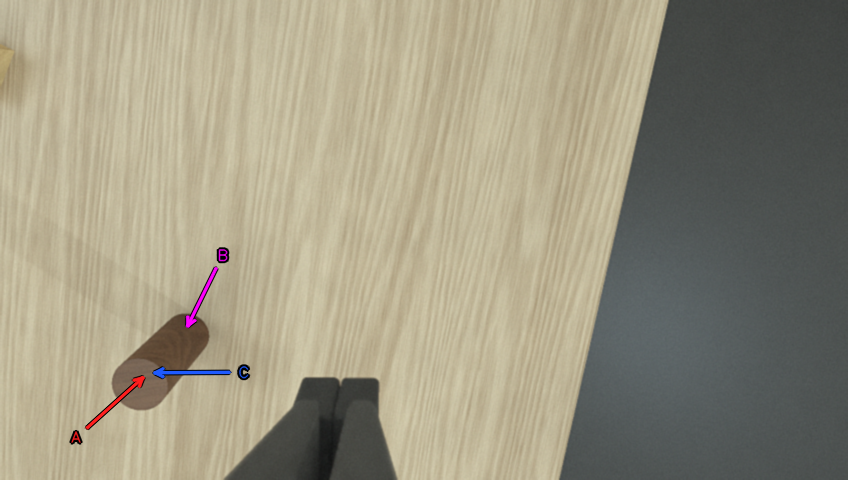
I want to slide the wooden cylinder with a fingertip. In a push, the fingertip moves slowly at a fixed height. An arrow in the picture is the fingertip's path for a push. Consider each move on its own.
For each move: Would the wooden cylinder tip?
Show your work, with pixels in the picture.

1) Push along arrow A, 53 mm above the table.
Center of mass: (165, 357)
Path: (87, 427) to (142, 377)
The push is 53 mm up, and the edge of the base is 12 mm past the center of mass.
Tipping takes table friction over about 0.2, and most tables have more.
Answer: Yes.

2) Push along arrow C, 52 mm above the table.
Center of mass: (165, 357)
Path: (229, 372) to (155, 372)
The push is 52 mm up, and the edge of the base is 12 mm past the center of mass.
Tipping takes table friction over about 0.2, and most tables have more.
Answer: Yes.
